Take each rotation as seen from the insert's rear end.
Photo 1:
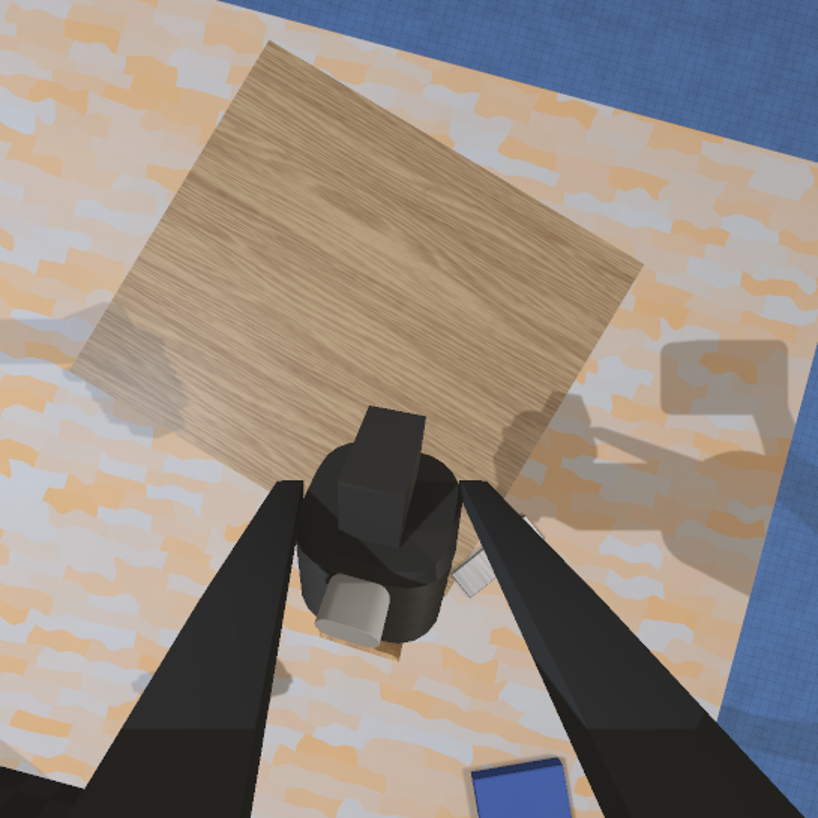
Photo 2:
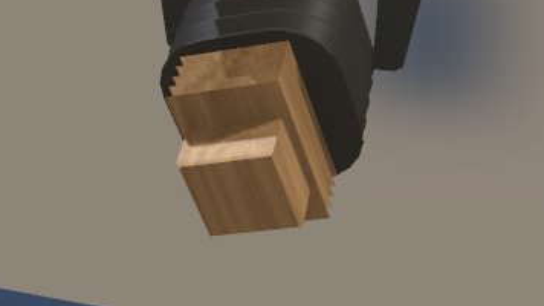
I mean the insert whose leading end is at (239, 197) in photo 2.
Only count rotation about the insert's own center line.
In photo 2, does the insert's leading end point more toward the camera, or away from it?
Toward
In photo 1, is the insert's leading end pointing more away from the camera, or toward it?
Away
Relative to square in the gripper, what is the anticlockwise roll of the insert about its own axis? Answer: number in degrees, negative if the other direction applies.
-17
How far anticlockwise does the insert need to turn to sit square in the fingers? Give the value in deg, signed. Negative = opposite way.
+17
